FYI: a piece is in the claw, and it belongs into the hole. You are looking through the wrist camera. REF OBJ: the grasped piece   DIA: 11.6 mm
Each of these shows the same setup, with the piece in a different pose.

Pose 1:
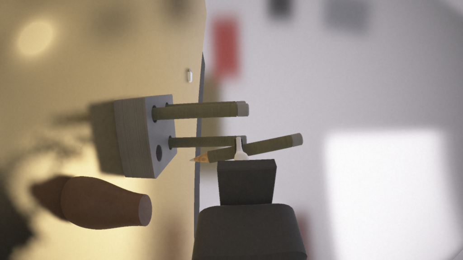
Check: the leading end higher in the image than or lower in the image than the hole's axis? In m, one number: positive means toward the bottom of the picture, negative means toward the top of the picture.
0.008
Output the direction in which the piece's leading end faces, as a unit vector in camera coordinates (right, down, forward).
[-0.98, 0.20, 0.07]

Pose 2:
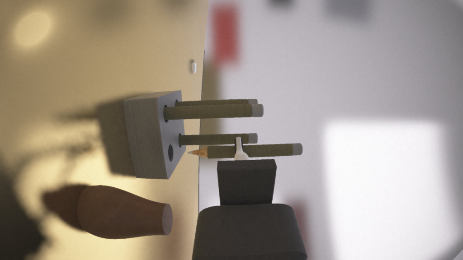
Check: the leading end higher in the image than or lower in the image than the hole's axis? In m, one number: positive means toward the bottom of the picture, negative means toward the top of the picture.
0.000
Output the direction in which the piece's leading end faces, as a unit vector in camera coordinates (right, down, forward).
[-1.00, 0.03, 0.01]

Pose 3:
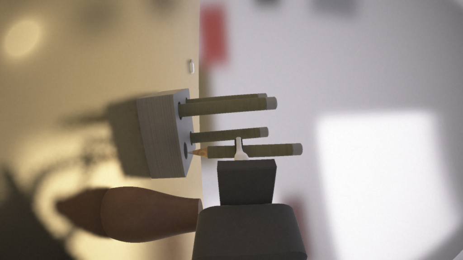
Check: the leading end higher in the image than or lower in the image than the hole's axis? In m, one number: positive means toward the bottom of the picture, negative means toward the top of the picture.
0.002
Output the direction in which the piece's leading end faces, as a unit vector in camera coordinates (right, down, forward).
[-1.00, 0.03, 0.01]

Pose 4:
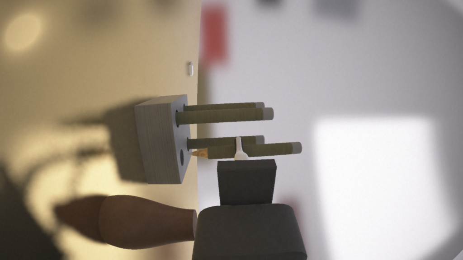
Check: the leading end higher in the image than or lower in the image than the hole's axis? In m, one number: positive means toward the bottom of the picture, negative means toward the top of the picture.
-0.003
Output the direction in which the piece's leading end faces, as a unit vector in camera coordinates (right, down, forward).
[-1.00, 0.05, -0.04]
